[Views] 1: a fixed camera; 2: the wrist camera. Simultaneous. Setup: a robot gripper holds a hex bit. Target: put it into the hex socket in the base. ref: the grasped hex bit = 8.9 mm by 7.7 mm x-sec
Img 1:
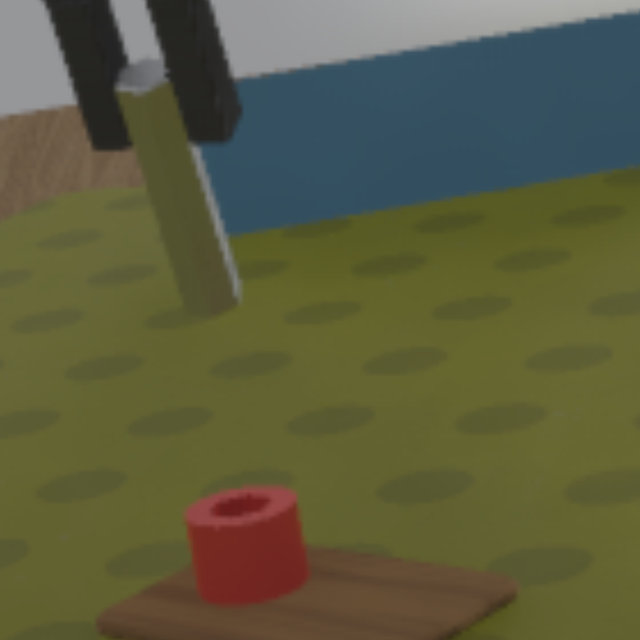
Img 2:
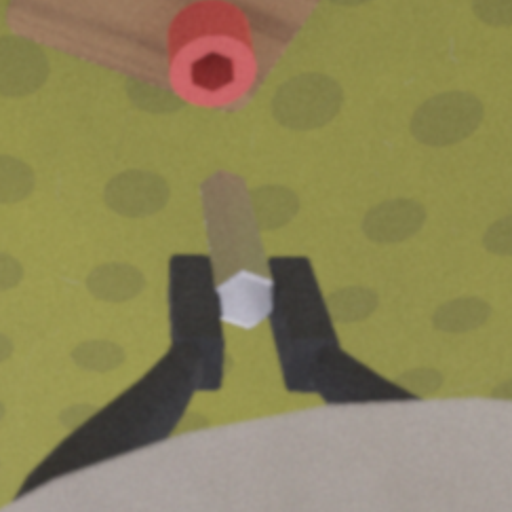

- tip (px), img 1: (214, 302)
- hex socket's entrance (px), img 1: (240, 506)
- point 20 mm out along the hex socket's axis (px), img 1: (216, 372)
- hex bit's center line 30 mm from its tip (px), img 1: (161, 130)
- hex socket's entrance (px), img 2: (212, 72)
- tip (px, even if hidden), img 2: (223, 191)
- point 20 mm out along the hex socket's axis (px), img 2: (221, 141)
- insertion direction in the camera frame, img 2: [-0.01, -0.76, 0.65]
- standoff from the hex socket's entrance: 29.2 mm
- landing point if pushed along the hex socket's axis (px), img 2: (210, 86)
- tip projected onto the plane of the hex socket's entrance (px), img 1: (249, 497)
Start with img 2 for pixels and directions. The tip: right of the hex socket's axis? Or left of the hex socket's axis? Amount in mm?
left, 0.8 mm
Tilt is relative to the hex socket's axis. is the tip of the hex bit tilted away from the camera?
yes
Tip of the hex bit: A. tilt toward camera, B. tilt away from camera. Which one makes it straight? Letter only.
A
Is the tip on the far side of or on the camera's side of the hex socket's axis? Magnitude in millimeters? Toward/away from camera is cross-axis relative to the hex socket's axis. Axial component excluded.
far side, 3.2 mm
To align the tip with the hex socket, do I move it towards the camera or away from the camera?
towards
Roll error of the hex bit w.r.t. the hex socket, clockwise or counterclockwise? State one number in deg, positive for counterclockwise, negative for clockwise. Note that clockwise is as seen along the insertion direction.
+5
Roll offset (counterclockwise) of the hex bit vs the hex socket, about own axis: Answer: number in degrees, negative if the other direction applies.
+5
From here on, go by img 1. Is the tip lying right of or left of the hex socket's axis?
right
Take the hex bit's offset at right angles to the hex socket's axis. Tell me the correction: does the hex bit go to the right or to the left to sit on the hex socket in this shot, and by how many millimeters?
To the left, 1.4 millimeters
